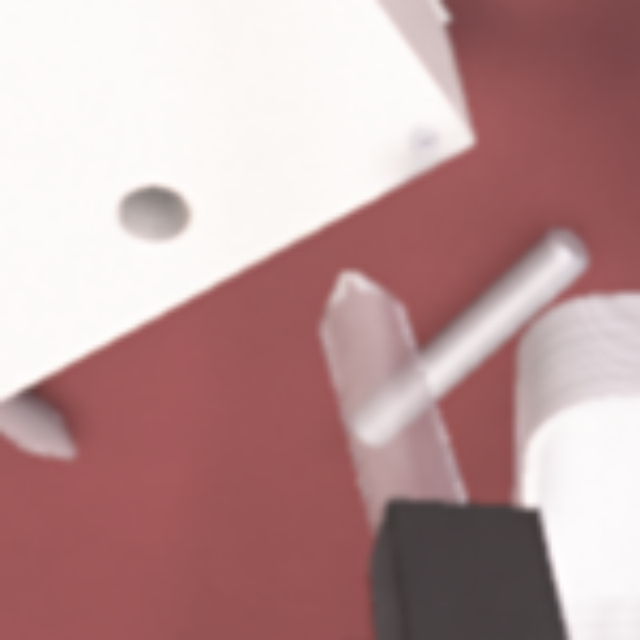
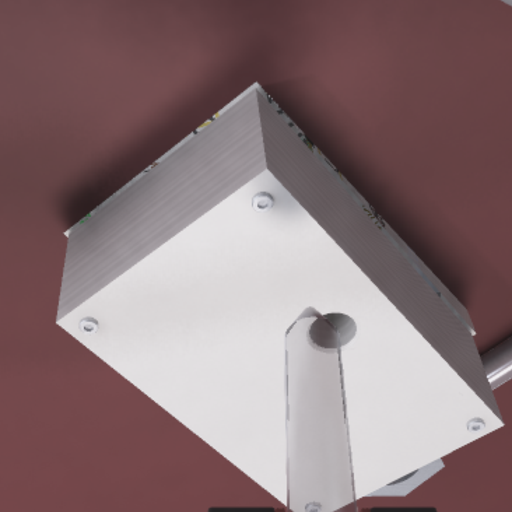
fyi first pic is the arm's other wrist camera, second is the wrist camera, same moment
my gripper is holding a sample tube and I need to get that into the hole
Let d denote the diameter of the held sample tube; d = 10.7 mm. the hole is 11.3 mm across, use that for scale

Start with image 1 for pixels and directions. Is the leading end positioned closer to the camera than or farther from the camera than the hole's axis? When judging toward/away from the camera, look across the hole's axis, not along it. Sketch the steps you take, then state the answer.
Image 1: leading end at (349, 280), hole at (153, 218)
Image 2: leading end at (310, 312), hole at (333, 333)
Let g be the gap along the axis, d the offset away from image 1's camera, and s the offset to the right in image 1
s ≈ 27.1 mm
In image 1 it looks 6.8 mm out along the axis: 0.61 g + 0.79 d - 0.08 s = 6.8
In image 2 it looks -3.7 mm across the axis (right is positive): 0.99 d + 0.11 s = -3.7
Solving: g = 23.4 mm, d = -6.7 mm
Answer: Closer

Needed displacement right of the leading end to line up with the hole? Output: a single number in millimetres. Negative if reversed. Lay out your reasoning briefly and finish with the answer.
Leading end at (349, 280), hole at (153, 218)
Gap along the axis ≈ 23.8 mm
Pushed straight in, it lands at (337, 175)
Its miss has a component of 185.2 px right
Scale that way ≈ 6.84 px/mm
Offset = 185.2 / 6.84 = 27.1 mm
Answer: -27.1

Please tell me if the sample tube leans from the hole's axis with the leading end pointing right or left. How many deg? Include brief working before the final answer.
Leading end at (349, 280)
30 mm back along its center line: (394, 430)
If it were straight, that would be at (367, 445)
The difference has a component of 26.4 px right
At about 8.54 px/mm, that's 26.4 / 8.54 = 3.1 mm
Its back end leans asin(3.1 / 30) = 6° that way, so its leading end points left
Answer: 6 deg left

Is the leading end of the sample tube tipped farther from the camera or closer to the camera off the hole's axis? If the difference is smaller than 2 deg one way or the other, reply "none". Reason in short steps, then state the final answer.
Leading end at (349, 280)
30 mm back along its center line: (394, 430)
If it were straight, that would be at (367, 445)
The difference has a component of 12.1 px closer to the camera
At about 5.97 px/mm, that's 12.1 / 5.97 = 2.0 mm
Its back end leans asin(2.0 / 30) = 4° that way, so its leading end points farther from the camera
Answer: Farther
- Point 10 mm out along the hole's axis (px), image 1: (151, 260)
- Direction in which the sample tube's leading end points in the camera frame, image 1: [-0.10, -0.61, 0.78]
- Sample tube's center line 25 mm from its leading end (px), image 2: (314, 390)
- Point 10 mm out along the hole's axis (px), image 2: (338, 361)
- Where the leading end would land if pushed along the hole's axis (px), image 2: (298, 243)

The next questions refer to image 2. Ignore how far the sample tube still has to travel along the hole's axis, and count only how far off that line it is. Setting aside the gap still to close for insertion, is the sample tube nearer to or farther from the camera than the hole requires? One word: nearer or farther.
nearer

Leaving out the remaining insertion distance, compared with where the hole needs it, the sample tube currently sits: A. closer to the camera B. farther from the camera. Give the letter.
A
